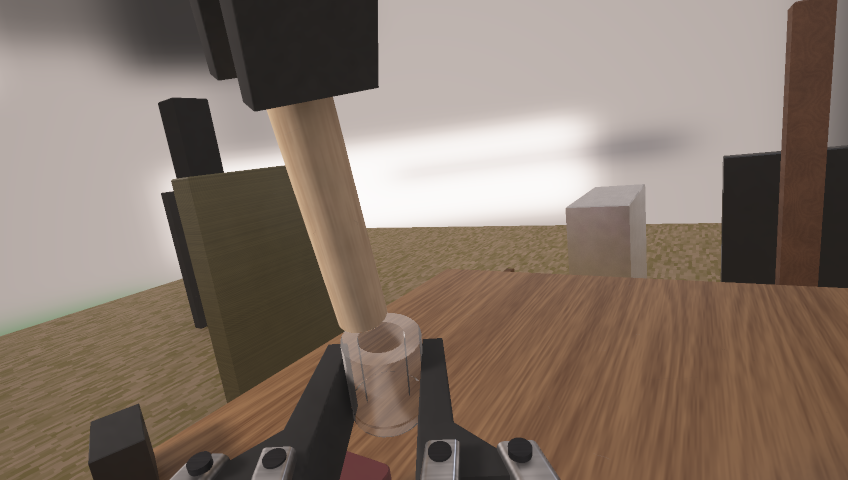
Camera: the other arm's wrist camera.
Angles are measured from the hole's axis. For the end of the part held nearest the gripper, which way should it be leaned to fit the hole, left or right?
right
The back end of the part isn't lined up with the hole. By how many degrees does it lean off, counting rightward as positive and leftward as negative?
-6°
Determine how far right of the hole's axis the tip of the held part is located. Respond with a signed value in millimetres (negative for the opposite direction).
-4
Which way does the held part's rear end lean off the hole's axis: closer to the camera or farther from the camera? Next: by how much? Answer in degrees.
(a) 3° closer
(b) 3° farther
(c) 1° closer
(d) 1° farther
a
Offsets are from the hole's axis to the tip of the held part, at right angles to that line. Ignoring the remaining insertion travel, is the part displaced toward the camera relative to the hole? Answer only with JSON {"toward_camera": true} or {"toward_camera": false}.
{"toward_camera": true}
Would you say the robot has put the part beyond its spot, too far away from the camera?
No
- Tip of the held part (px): [363, 318]
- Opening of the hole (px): [381, 336]
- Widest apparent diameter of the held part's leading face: 44 px
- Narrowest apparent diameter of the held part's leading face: 27 px
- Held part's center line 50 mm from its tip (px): [306, 124]
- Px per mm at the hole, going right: 3.7
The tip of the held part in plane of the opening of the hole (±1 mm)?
No
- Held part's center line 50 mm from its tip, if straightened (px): [334, 118]
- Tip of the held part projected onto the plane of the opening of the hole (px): [367, 343]
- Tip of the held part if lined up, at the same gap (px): [377, 311]
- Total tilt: 7°
